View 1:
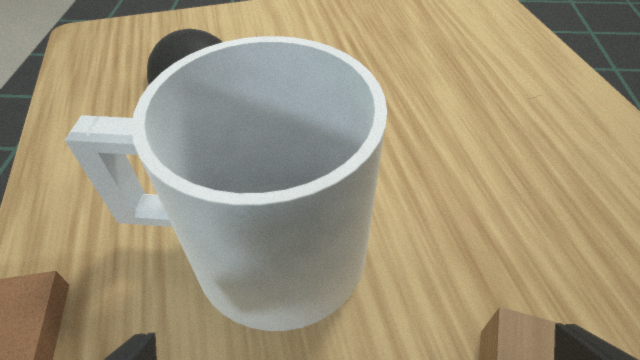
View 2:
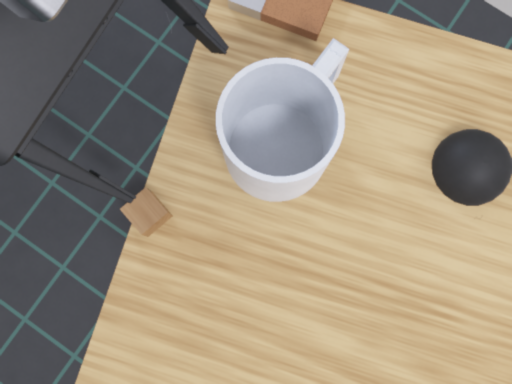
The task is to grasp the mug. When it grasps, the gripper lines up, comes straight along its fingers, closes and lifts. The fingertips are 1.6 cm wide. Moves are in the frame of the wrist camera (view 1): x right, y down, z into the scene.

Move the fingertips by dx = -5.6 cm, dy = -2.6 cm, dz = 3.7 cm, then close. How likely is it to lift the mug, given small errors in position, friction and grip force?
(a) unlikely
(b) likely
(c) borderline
a

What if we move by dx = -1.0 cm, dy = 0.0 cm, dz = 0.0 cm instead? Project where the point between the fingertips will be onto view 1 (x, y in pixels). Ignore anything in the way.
[321, 356]

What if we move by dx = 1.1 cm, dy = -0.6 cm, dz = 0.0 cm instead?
[396, 335]

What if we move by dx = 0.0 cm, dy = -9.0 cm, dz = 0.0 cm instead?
[356, 26]

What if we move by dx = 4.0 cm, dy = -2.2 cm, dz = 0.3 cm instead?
[498, 272]
